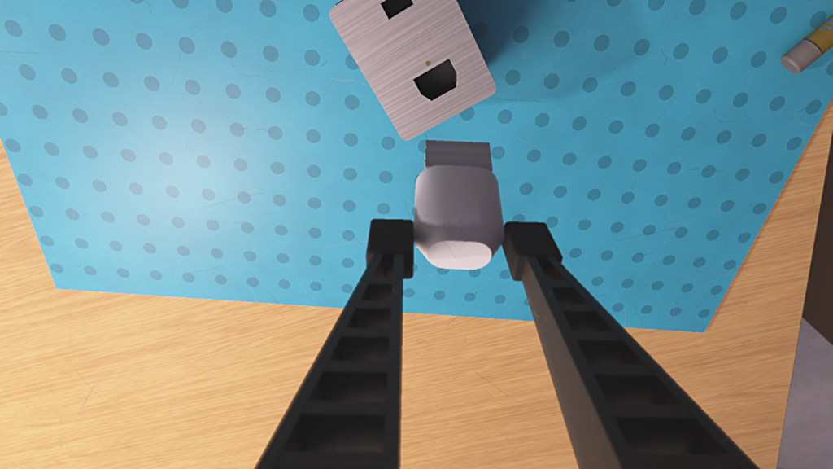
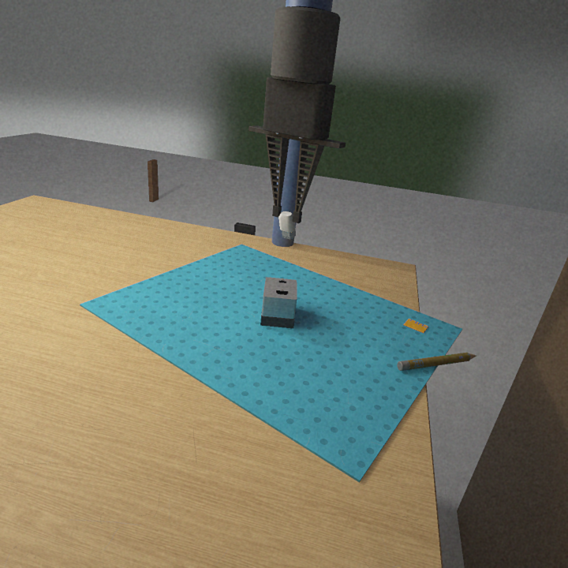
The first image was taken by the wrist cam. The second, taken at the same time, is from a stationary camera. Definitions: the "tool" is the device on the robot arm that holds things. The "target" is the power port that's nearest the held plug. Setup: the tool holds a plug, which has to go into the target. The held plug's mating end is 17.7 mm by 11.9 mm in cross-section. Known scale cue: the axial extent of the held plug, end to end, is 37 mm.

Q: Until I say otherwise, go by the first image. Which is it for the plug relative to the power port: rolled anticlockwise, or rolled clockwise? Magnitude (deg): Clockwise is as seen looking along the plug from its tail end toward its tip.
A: clockwise, 31°
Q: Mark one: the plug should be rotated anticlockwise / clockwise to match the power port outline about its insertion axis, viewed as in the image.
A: anticlockwise
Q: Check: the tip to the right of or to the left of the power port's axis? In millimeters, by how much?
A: right, 1 mm
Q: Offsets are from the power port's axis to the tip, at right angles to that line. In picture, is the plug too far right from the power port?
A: Yes
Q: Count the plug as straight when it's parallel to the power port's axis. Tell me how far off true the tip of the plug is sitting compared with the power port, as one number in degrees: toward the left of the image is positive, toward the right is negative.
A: -3°
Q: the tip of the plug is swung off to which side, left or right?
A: right
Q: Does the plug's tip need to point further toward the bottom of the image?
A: Yes
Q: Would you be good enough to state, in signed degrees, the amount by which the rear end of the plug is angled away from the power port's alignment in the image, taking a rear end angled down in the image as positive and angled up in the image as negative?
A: +17°
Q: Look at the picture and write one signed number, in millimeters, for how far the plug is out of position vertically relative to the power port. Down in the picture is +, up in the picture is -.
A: +1 mm
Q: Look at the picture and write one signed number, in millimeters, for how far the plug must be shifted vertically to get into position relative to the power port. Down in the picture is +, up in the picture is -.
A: -1 mm
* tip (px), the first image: [455, 157]
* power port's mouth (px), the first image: [437, 81]
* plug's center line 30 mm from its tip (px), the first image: [458, 234]
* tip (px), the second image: [288, 236]
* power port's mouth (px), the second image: [282, 292]
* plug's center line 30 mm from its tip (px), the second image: [286, 217]
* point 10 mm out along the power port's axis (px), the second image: [282, 286]
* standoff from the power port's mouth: 91 mm
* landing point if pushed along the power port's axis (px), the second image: [282, 293]
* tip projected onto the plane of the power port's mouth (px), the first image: [439, 83]
